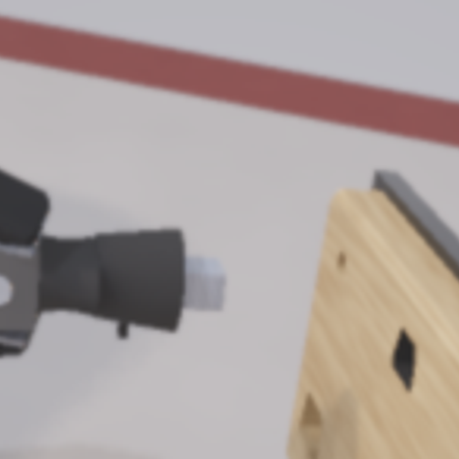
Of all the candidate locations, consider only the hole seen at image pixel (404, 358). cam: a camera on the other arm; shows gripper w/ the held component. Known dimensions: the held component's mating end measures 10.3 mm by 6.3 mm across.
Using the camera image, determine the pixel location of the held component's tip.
(220, 283)

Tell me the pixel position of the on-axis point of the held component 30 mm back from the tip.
(37, 272)

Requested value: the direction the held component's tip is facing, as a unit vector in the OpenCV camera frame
[0.98, 0.03, 0.19]

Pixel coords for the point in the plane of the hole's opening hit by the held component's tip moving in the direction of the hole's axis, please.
(376, 293)

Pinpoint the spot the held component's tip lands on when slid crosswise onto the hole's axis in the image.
(237, 349)

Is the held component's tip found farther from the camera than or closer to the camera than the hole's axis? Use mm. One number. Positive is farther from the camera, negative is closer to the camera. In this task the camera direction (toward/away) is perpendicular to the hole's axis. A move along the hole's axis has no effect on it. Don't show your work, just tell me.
+16.3

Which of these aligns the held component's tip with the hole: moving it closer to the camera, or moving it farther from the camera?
closer

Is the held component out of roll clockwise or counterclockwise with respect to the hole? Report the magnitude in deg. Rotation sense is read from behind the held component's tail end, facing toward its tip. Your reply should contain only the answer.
0 degrees
